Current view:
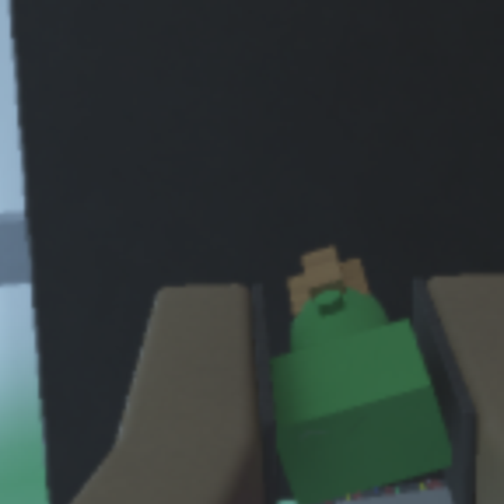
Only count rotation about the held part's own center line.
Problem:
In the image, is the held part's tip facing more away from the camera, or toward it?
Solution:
Away

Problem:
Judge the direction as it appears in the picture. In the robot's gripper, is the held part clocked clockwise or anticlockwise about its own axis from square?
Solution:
Anticlockwise

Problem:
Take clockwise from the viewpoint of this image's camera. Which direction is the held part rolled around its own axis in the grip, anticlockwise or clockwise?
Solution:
Anticlockwise
